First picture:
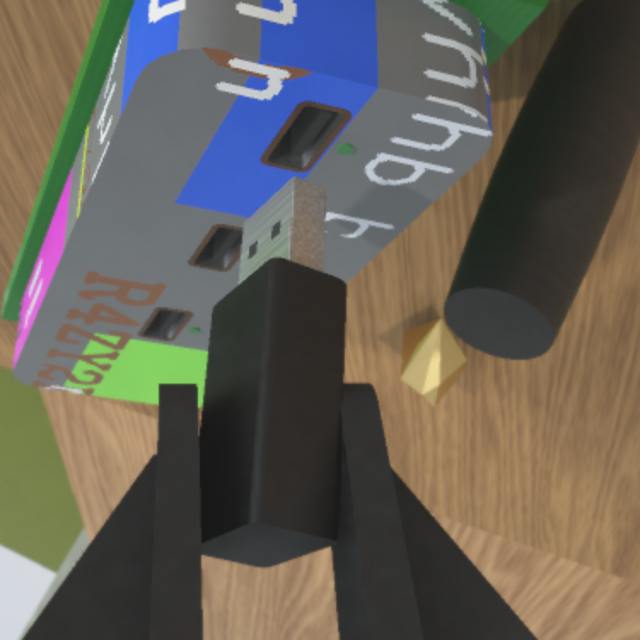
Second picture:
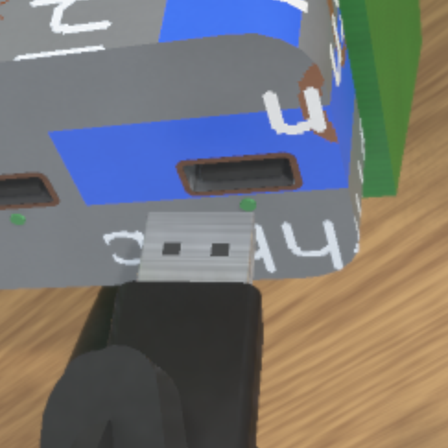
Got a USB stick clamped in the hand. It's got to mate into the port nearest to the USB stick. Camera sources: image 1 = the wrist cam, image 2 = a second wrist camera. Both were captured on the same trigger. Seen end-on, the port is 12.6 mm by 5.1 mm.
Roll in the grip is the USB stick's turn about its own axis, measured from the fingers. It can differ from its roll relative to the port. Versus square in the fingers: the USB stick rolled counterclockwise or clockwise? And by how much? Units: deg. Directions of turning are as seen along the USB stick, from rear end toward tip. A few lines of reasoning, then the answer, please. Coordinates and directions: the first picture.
Across its tip, its midline runs from (267, 199) to (300, 211)
Square in the fingers, that would run from (265, 203) to (303, 207)
So it's rolled about 25° clockwise
Final answer: Clockwise, 25°

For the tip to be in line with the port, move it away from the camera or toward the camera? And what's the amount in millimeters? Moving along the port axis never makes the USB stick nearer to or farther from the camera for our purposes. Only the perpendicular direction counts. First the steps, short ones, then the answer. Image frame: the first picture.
The first picture: tip at (284, 205), port at (304, 138)
The second picture: tip at (202, 223), port at (238, 175)
Let g be the gap along the axis, d the offset away from the first picture's camera, and s the offset to the right in the first picture
s ≈ -2.3 mm
In the first picture it looks 7.8 mm out along the axis: 0.83 g + 0.56 d + 0.01 s = 7.8
In the second picture it looks -3.3 mm across the axis (right is positive): -0.77 d + 0.64 s = -3.3
Solving: g = 7.8 mm, d = 2.4 mm
Final answer: Toward, 2.4 mm

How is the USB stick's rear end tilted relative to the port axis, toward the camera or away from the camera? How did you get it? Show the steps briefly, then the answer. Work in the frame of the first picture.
Tip at (284, 205)
30 mm back along its center line: (267, 443)
If it were straight, that would be at (280, 450)
The difference has a component of 6.0 px toward the camera
At about 2.68 px/mm, that's 6.0 / 2.68 = 2.2 mm
Its rear end leans asin(2.2 / 30) = 4° that way, so its tip points away from the camera
Final answer: Toward

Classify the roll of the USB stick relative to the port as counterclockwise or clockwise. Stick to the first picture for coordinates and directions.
Clockwise

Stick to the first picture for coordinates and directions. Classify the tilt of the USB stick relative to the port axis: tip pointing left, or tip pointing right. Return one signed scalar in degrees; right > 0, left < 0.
3

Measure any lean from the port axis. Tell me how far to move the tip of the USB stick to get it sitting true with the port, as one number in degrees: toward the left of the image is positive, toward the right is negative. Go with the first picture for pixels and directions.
3°

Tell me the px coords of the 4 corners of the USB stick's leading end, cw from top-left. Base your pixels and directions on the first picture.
(242, 222), (294, 174), (328, 187), (274, 234)

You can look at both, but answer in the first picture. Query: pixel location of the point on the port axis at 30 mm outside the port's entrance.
(302, 374)

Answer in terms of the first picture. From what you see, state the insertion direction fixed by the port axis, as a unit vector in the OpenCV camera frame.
[0.04, -0.92, 0.40]

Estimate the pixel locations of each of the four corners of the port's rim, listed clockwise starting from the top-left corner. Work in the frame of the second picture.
(181, 165), (288, 156), (296, 185), (192, 192)

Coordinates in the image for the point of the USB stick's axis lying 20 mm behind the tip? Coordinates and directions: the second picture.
(184, 370)

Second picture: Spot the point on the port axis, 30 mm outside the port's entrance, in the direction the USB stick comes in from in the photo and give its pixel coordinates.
(207, 402)

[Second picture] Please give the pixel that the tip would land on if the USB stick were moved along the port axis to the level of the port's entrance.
(210, 170)

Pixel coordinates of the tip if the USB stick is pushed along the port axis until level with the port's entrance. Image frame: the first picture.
(284, 149)

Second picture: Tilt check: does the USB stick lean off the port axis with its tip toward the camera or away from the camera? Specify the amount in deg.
Away, 5°

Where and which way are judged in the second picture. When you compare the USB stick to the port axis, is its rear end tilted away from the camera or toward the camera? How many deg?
Toward, 5°
